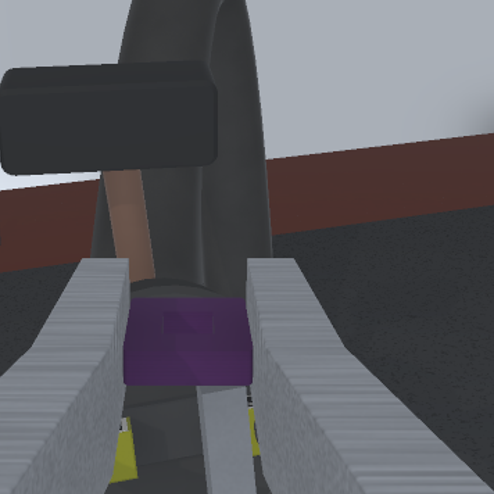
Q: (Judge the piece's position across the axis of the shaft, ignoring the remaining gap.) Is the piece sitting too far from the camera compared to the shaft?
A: No
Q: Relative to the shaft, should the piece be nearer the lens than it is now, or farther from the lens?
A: Farther
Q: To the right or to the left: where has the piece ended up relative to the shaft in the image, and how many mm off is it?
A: To the left, 4 mm
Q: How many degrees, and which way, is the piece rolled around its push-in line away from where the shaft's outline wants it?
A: 9° clockwise.
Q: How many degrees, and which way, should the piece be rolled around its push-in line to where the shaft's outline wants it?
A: 9° counterclockwise.
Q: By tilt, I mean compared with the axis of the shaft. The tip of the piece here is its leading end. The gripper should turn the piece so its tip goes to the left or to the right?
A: So the tip goes to the right.
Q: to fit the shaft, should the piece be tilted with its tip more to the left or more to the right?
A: right
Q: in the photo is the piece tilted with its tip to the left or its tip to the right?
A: left
